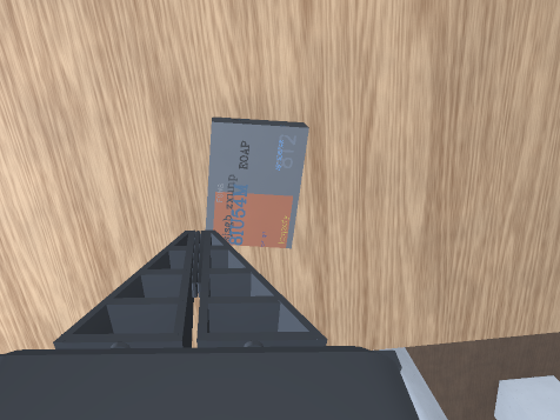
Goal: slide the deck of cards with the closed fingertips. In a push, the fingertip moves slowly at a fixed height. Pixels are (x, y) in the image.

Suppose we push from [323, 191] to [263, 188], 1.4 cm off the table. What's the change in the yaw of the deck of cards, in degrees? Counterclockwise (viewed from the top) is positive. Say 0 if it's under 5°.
0
